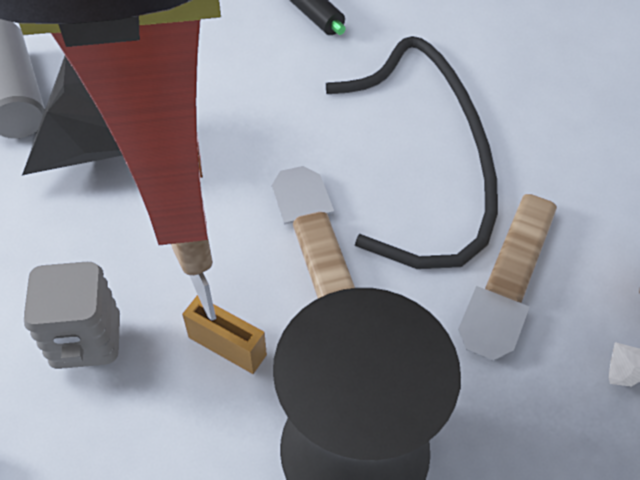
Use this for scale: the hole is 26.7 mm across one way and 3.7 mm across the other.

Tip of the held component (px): (203, 303)
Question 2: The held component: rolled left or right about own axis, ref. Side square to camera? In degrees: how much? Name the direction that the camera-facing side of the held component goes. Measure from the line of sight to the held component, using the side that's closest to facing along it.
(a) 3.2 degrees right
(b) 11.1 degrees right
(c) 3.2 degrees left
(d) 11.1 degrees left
b
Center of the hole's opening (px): (222, 322)
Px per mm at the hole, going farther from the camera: 2.1
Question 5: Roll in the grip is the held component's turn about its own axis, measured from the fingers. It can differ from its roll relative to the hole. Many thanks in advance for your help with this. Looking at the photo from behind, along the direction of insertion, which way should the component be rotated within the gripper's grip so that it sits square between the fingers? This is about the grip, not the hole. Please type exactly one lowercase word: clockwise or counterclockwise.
clockwise
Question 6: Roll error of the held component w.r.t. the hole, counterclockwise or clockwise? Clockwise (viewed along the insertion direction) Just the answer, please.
Clockwise
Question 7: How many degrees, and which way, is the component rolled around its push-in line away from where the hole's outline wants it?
32.5° clockwise.
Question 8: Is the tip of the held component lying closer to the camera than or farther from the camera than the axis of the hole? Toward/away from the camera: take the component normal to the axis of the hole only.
Closer
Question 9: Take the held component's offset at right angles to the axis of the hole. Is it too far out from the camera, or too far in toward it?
Too far in toward the camera, 6.3 mm.
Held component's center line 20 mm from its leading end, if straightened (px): (196, 275)
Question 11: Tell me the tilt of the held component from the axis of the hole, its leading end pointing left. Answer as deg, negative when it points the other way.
0.0
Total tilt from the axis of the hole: 0.0 degrees
